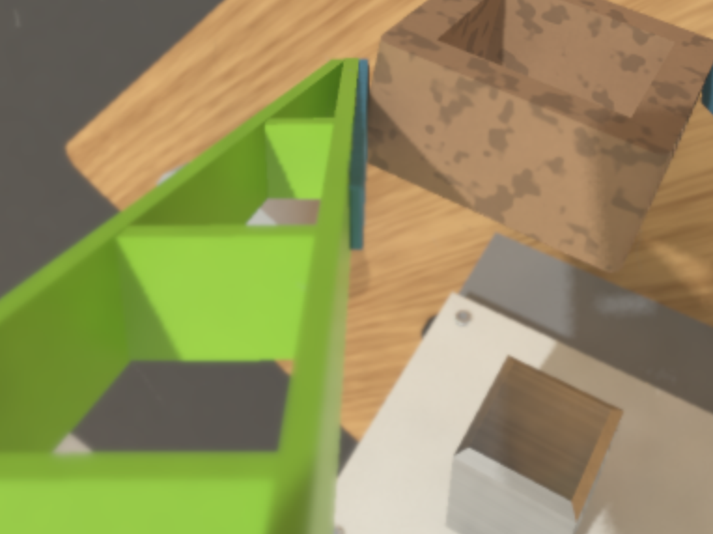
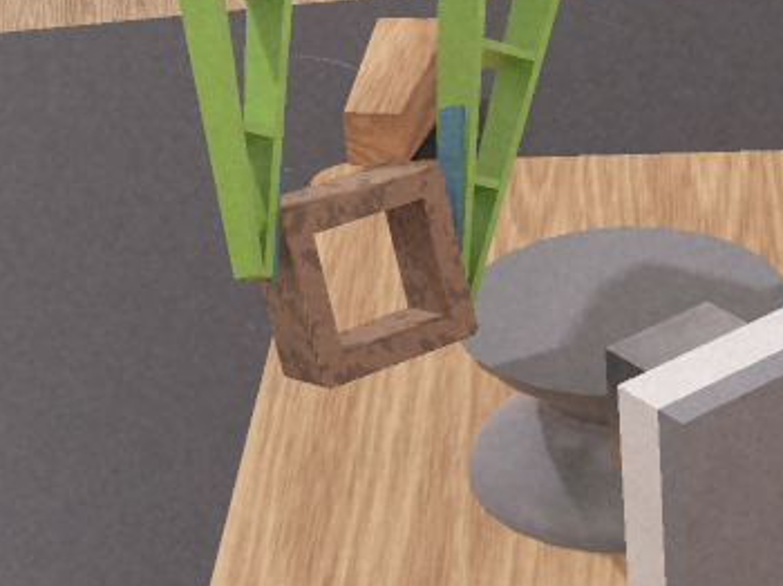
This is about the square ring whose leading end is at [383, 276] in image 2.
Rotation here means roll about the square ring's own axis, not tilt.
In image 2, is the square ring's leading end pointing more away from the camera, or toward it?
Toward
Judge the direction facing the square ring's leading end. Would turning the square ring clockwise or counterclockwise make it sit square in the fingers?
Clockwise
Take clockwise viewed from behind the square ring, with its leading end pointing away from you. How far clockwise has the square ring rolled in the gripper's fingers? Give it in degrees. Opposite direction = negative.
+27
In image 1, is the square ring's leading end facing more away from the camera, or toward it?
Away
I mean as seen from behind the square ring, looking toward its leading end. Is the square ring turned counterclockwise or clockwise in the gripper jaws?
Clockwise
